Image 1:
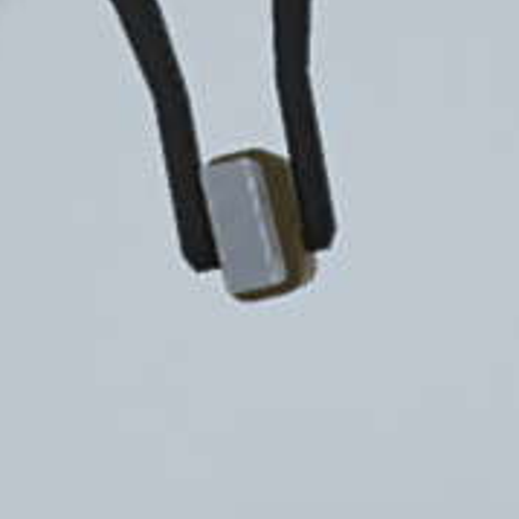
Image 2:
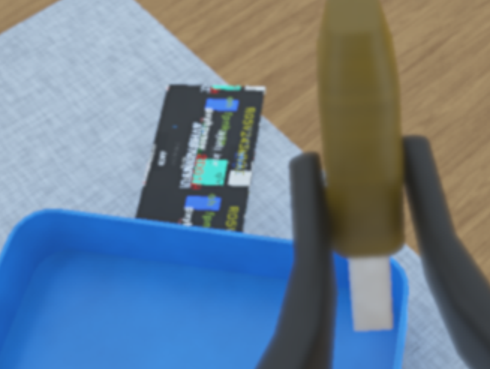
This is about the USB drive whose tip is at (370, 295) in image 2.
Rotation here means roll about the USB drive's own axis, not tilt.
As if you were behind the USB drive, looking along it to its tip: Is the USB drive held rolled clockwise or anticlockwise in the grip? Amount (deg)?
clockwise, 3°
